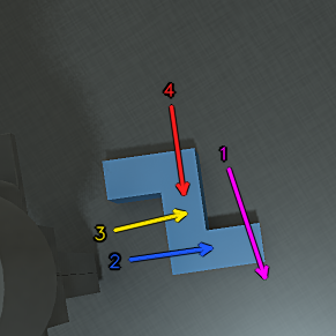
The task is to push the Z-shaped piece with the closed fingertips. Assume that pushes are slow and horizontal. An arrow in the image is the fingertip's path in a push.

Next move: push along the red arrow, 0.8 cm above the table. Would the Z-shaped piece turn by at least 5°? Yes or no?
No
